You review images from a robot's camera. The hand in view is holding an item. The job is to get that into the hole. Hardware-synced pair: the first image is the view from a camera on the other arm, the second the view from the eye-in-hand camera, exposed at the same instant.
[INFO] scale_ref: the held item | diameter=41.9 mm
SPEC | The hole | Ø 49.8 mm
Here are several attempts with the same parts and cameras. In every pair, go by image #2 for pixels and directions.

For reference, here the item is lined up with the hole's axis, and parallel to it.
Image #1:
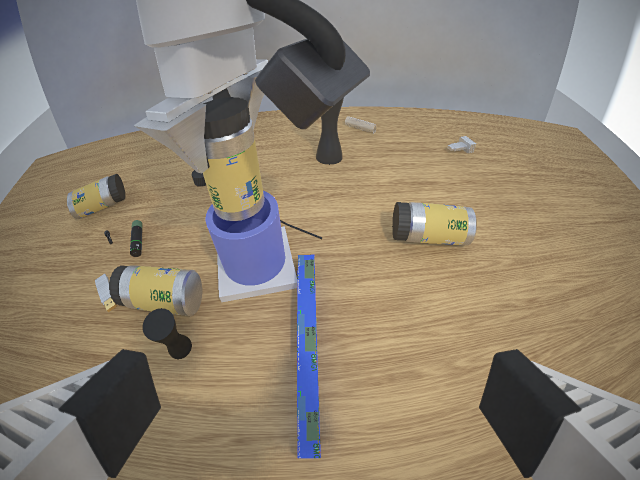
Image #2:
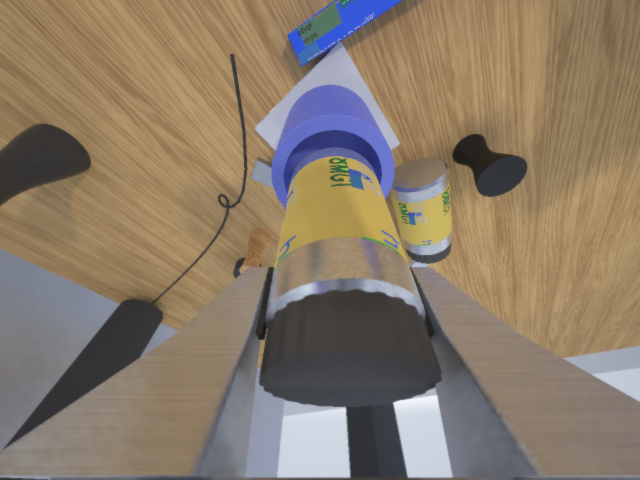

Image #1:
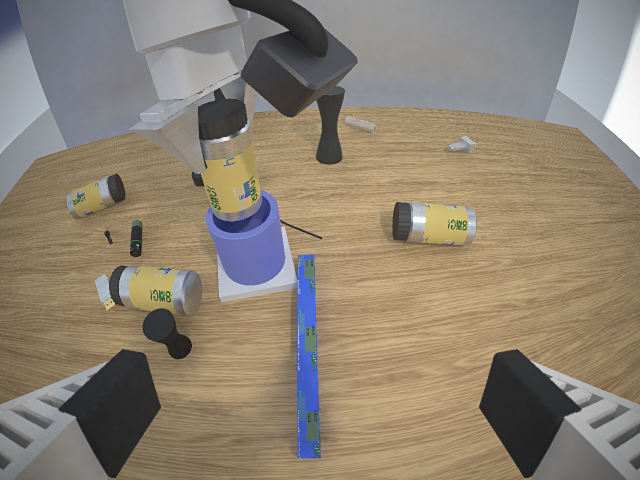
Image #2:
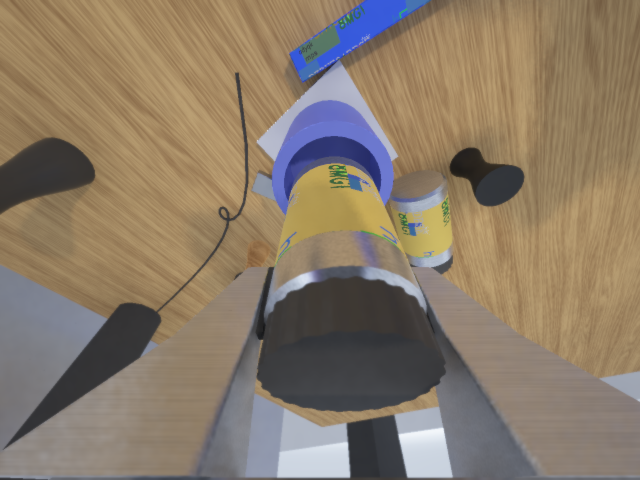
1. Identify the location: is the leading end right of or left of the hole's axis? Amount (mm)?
left, 0.3 mm

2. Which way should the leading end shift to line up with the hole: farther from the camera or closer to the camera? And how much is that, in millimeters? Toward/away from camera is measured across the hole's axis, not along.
closer, 2.5 mm
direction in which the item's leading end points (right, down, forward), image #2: [0.00, -0.61, 0.79]

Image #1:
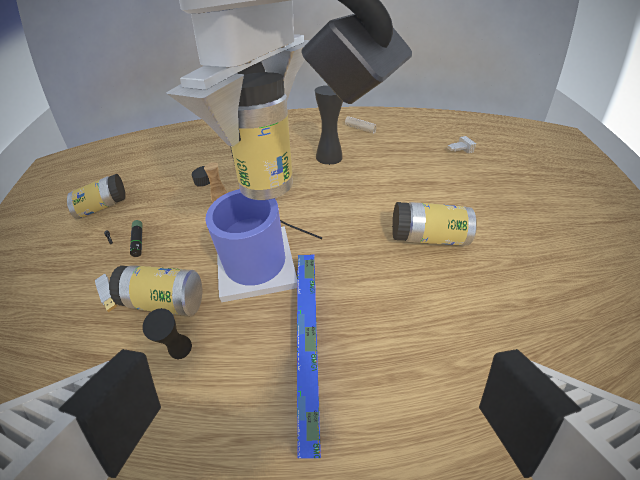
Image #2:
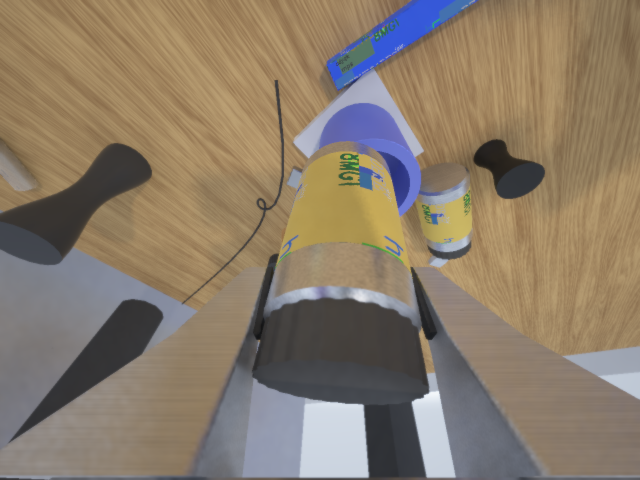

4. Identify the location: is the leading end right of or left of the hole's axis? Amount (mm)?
left, 10.7 mm

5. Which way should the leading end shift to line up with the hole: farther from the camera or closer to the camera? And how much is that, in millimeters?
farther, 21.7 mm
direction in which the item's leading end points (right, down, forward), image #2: [0.09, -0.73, 0.68]

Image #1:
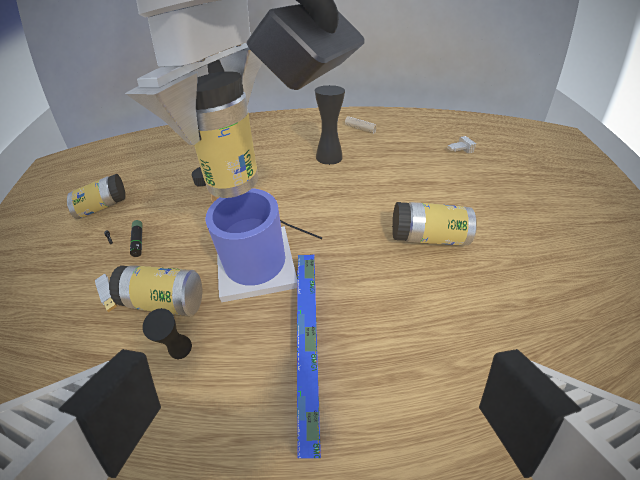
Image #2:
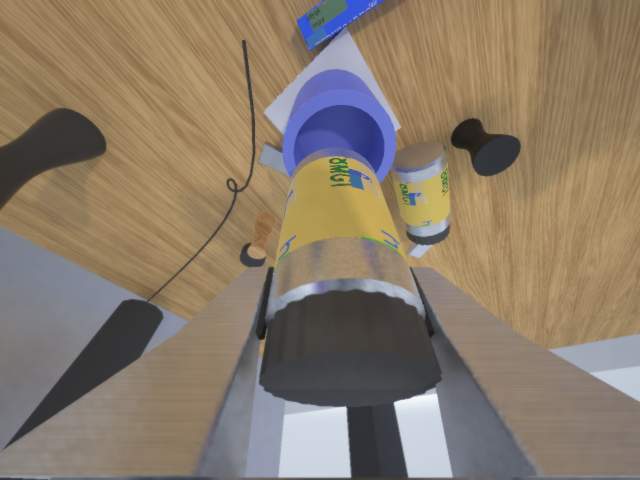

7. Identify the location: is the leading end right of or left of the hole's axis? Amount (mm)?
left, 4.8 mm

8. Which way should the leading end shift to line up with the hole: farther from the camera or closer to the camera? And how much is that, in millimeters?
closer, 5.0 mm
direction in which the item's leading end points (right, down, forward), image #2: [0.00, -0.68, 0.73]
